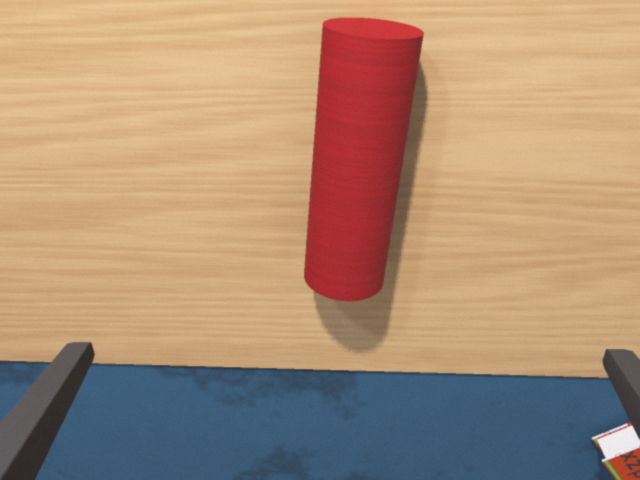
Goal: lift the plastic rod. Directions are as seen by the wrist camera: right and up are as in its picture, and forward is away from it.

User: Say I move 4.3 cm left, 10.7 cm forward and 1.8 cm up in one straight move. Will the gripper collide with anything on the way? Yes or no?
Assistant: Yes

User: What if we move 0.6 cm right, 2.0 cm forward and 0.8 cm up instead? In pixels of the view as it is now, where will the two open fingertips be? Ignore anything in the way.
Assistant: (147, 300) and (586, 305)

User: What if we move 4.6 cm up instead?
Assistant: (94, 136) and (605, 135)

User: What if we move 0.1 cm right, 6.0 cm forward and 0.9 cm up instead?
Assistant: (168, 283) and (512, 286)

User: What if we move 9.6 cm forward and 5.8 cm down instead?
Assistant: (192, 452) and (479, 458)

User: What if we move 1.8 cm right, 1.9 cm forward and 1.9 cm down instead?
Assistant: (193, 409) and (638, 417)

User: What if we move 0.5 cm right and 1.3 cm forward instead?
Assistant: (137, 338) and (600, 344)

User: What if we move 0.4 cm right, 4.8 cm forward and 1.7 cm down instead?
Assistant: (167, 376) and (535, 381)
